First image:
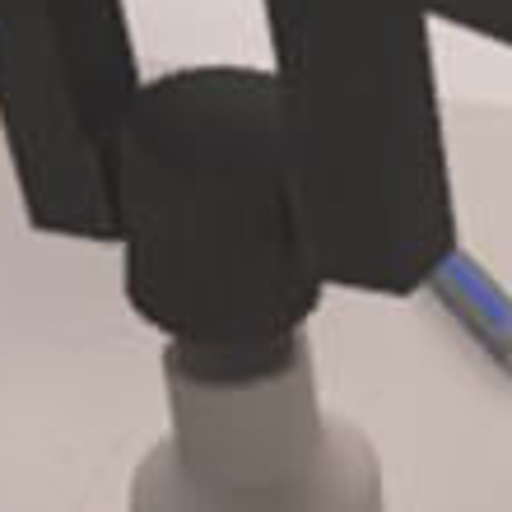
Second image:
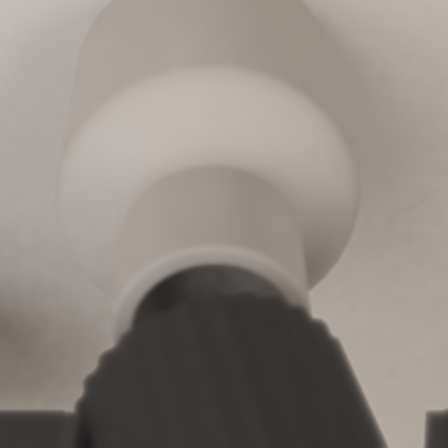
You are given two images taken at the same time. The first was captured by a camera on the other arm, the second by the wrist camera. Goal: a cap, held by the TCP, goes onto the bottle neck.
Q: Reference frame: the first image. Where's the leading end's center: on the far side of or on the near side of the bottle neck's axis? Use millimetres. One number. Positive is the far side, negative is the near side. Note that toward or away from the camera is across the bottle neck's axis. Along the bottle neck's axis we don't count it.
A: 0
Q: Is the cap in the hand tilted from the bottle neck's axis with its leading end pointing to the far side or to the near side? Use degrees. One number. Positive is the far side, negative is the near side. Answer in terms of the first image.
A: 7
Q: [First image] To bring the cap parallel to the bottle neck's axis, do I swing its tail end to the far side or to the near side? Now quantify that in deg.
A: 7° to the far side
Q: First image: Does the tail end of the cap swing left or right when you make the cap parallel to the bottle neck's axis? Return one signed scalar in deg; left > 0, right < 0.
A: 8
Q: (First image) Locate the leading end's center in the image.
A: (224, 283)
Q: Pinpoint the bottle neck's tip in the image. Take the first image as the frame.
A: (235, 346)
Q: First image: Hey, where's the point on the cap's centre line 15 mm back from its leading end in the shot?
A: (228, 193)
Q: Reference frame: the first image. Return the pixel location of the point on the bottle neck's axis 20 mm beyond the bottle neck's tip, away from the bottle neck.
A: (217, 223)
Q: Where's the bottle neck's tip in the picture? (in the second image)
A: (212, 330)
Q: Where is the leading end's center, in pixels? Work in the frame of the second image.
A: (215, 408)
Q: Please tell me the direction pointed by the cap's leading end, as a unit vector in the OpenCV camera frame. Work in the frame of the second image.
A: [-0.27, -0.44, 0.86]
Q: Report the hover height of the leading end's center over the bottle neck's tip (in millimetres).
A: 11
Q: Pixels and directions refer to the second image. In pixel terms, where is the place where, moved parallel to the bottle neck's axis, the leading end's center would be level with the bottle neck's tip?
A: (213, 334)
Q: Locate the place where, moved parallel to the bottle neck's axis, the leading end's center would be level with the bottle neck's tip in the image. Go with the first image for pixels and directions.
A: (234, 348)
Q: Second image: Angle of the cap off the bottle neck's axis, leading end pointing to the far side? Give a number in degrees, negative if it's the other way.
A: 0
